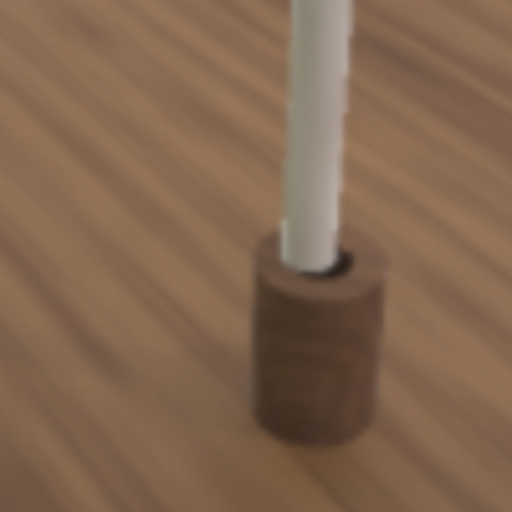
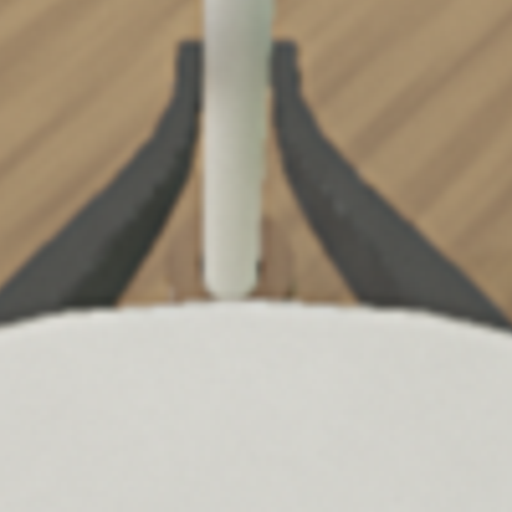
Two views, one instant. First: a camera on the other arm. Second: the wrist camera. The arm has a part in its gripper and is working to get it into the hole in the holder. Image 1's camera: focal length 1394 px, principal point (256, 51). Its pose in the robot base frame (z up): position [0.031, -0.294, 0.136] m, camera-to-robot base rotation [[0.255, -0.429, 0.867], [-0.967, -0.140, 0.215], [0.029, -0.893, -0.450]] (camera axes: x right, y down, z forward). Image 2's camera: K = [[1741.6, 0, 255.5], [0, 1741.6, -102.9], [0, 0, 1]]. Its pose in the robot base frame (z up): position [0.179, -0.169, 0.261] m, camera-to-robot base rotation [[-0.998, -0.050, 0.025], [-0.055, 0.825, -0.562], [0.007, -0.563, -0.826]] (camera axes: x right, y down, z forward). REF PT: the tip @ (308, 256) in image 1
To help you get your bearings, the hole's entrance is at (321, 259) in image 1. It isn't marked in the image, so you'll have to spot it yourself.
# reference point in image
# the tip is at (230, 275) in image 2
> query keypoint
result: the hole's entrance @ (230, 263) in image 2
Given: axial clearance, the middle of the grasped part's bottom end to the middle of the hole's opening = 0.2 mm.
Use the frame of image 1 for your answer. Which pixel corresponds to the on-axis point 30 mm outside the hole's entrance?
(333, 64)
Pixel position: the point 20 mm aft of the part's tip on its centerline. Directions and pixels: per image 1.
(314, 130)
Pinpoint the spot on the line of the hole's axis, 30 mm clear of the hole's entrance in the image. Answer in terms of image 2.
(229, 173)
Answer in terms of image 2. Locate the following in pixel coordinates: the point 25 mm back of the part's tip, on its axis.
(232, 201)
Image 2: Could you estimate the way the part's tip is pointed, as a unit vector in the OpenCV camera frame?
[-0.02, 0.56, 0.83]
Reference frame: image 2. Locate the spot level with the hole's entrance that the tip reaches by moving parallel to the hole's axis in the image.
(230, 276)
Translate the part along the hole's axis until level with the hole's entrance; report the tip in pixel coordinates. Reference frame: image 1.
(307, 257)
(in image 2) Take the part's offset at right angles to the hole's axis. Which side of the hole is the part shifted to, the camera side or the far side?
The camera side, 1.8 mm.
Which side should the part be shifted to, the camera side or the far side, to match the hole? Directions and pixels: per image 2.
The far side, 1.8 mm.
